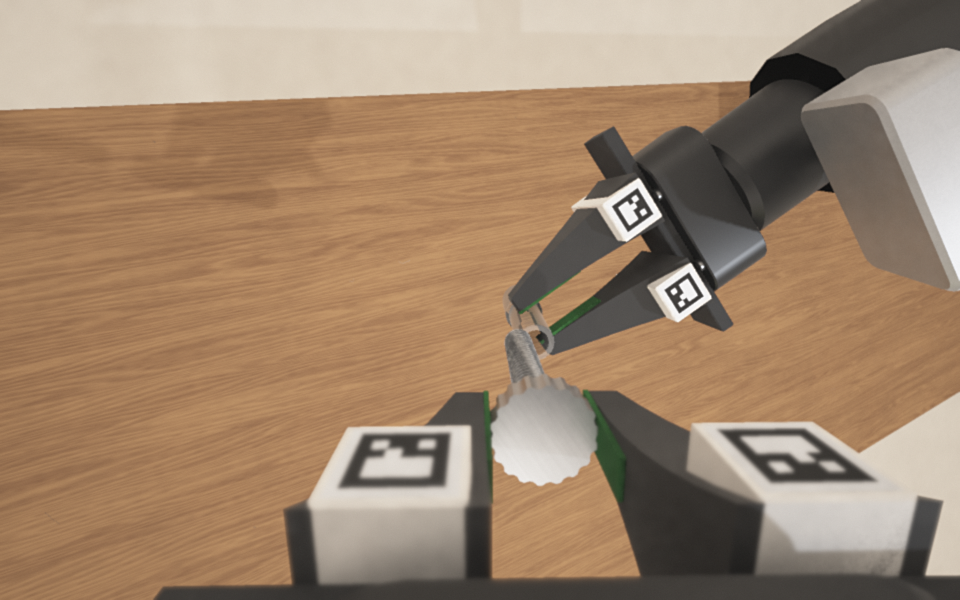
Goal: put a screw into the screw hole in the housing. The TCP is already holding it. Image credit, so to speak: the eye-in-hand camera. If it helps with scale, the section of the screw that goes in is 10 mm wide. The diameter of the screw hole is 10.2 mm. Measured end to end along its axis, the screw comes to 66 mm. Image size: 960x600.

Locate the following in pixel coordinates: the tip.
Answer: (517, 341)
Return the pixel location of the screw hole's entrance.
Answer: (535, 342)
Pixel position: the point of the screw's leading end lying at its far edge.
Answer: (521, 353)
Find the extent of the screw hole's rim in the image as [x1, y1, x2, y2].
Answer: [522, 330, 548, 355]
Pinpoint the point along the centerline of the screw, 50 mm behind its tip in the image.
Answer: (535, 403)
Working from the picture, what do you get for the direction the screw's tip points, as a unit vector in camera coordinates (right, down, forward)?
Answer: [-0.01, -0.23, 0.97]
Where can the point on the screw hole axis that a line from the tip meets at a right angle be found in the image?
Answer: (539, 353)
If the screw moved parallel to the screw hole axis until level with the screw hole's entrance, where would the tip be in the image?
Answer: (515, 332)
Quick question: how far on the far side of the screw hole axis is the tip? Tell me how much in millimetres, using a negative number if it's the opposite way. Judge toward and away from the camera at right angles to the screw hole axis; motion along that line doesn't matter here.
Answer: -6.7
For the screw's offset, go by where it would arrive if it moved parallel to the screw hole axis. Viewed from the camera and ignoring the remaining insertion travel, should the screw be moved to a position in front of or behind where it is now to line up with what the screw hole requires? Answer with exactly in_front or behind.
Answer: behind
